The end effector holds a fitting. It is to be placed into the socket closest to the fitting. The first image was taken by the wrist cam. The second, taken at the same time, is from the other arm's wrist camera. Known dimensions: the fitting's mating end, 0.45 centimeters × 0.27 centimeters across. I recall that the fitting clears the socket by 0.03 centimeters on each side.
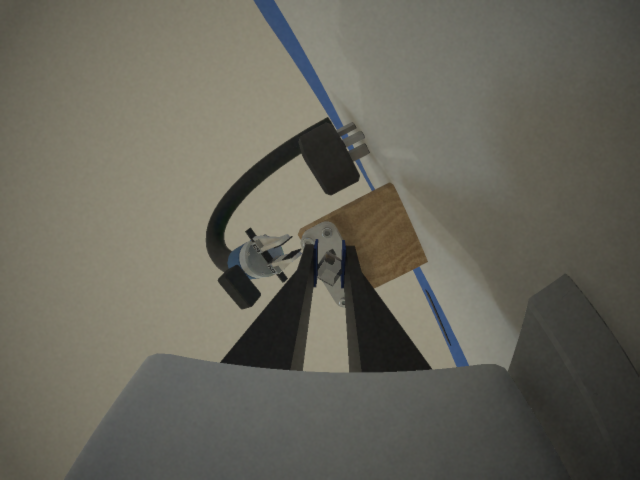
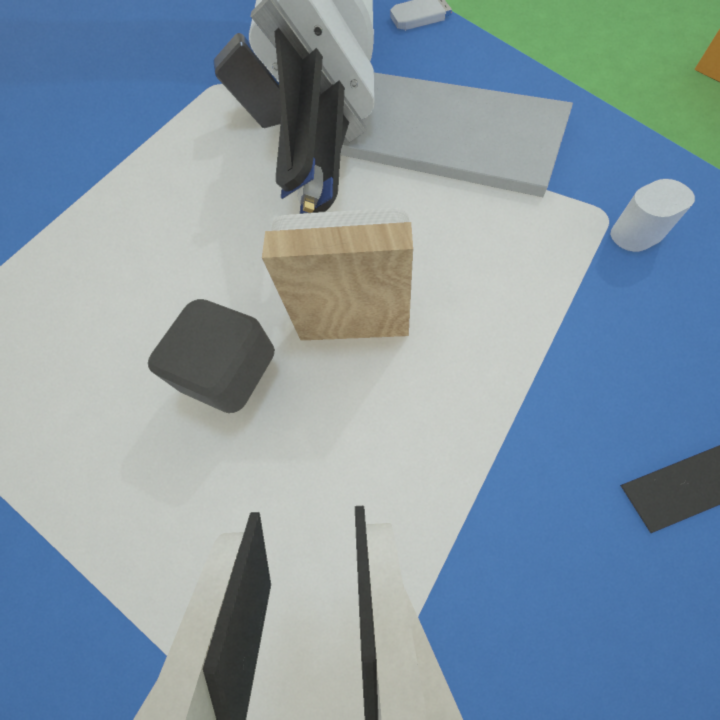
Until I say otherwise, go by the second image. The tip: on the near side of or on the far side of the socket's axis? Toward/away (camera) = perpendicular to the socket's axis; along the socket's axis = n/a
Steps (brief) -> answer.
The second image: tip at (308, 210), socket at (318, 239)
The first image: tip at (330, 255), socket at (332, 253)
Let g be the gap along the axis, d the offset away from the second image's camera, and s the offset to the right in the second image
s ≈ -5.7 mm
In the second image it looks 12.9 mm out along the axis: 0.74 g - 0.67 d - 0.01 s = 12.9
In the first image it looks -1.3 mm across the axis (right is positive): 0.74 d + 0.67 s = -1.3
Solving: g = 20.4 mm, d = 3.4 mm
Final answer: Far side
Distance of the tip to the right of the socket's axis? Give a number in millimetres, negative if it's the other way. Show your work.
Tip at (308, 210), socket at (318, 239)
Gap along the axis ≈ 20.3 mm
Pushed straight in, it lands at (305, 242)
Its miss has a component of 12.6 px left
Scale that way ≈ 2.21 px/mm
Offset = 12.6 / 2.21 = 5.7 mm
Final answer: -5.7
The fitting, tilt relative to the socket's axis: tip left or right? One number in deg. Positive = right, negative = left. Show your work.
Tip at (308, 210)
10 mm back along its center line: (309, 195)
If it were straight, that would be at (309, 195)
The difference has a component of 0.0 px left
At about 2.05 px/mm, that's 0.0 / 2.05 = 0.0 mm
Its rear end leans asin(0.0 / 10) = 0° that way
Final answer: 0
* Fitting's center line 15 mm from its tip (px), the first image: (329, 266)
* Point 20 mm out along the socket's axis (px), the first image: (332, 265)
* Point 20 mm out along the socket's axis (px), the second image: (320, 206)
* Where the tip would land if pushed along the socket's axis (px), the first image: (330, 243)
